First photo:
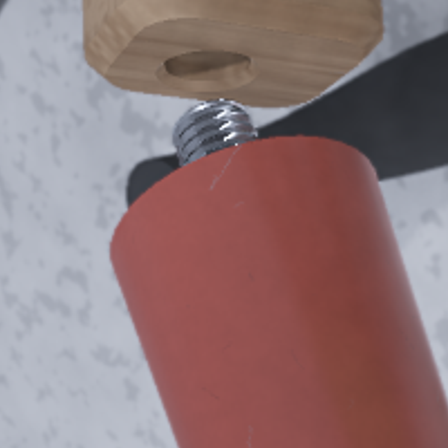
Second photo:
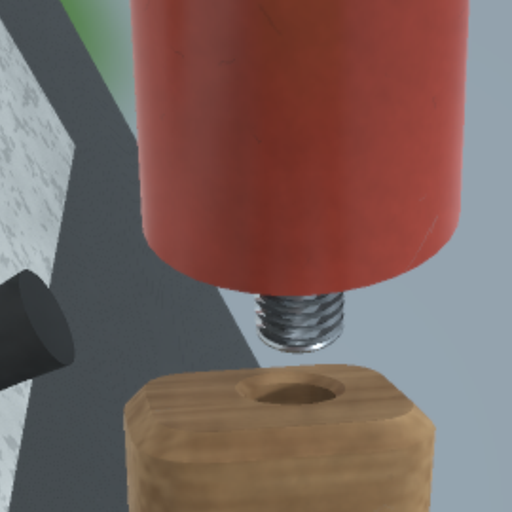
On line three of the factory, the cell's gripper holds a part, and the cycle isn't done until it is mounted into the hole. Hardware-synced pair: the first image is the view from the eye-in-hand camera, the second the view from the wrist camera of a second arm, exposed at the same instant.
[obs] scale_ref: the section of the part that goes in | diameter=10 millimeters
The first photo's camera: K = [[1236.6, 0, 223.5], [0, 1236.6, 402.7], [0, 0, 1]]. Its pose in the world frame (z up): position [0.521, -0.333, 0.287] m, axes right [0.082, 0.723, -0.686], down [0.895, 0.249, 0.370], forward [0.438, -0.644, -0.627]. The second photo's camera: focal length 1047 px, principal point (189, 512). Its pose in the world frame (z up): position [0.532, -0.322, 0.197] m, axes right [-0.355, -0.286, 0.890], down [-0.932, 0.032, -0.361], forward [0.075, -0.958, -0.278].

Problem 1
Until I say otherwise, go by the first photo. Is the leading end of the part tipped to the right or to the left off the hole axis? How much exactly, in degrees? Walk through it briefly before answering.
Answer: Leading end at (210, 124)
30 mm back along its center line: (284, 340)
If it were straight, that would be at (220, 372)
The difference has a component of 62.8 px to the right
At about 8.88 px/mm, that's 62.8 / 8.88 = 7.1 mm
Its back end leans asin(7.1 / 30) = 14° that way, so its leading end points to the left
Answer: Left, 14°

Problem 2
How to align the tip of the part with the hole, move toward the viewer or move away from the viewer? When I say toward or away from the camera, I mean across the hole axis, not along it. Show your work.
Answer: The first photo: leading end at (210, 124), hole at (207, 72)
The second photo: leading end at (299, 329), hole at (290, 387)
Let g be the gap along the axis, d the offset away from the first photo's camera, and s the offset to the right in the first photo
s ≈ 0.0 mm
In the first photo it looks 6.0 mm out along the axis: 0.92 g + 0.39 d = 6.0
In the second photo it looks 0.9 mm across the axis (right is positive): -0.61 d - 0.79 s = 0.9
Solving: g = 7.1 mm, d = -1.5 mm
Answer: Away

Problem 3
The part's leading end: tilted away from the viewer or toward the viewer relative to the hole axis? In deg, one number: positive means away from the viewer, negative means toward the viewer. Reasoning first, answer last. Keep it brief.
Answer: If it were straight, the part would be seen about 70° from end-on
It's seen about 55° from end-on
Its back end leans 70 - 55 = 15° toward the viewer, so its leading end points away from the viewer
Answer: 15

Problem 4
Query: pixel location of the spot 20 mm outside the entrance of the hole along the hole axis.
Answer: (214, 232)

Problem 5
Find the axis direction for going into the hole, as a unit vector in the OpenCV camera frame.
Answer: [-0.04, -0.99, 0.14]

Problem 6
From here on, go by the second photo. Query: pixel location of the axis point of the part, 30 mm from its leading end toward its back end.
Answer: (297, 53)

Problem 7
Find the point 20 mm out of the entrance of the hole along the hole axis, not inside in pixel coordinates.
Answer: (292, 207)

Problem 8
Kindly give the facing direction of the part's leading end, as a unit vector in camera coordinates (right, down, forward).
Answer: [0.08, 0.71, 0.70]

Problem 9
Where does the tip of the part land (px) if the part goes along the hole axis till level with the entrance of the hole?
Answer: (298, 390)

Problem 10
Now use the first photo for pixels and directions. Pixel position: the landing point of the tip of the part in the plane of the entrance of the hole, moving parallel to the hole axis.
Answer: (207, 67)

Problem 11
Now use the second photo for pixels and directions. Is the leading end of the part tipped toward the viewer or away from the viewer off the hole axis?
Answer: Away

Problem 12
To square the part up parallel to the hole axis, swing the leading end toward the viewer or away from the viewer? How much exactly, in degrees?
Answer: Toward, 21°
